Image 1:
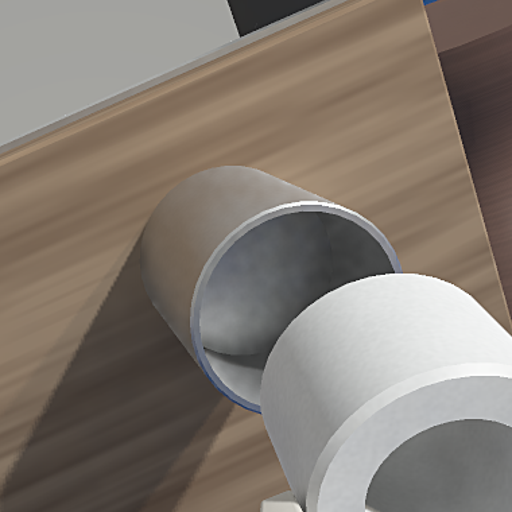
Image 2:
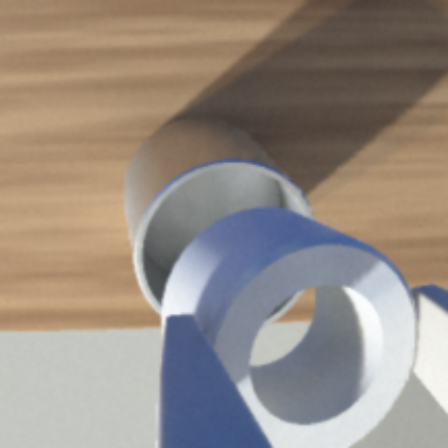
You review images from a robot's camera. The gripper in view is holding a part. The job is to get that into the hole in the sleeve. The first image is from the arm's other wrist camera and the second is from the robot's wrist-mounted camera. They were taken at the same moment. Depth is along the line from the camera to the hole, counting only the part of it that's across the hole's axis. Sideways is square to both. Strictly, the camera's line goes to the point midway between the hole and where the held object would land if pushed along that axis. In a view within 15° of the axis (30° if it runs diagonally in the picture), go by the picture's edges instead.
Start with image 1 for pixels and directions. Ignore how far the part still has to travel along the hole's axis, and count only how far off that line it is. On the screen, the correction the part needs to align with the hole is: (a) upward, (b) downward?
(a) upward
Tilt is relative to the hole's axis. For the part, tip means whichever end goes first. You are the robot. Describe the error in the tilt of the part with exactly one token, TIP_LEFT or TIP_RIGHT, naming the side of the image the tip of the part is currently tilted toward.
TIP_RIGHT
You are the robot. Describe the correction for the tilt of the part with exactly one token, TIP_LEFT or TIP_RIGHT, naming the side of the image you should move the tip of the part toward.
TIP_LEFT
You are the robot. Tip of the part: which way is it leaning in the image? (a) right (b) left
a
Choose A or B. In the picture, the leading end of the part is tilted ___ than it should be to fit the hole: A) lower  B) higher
B
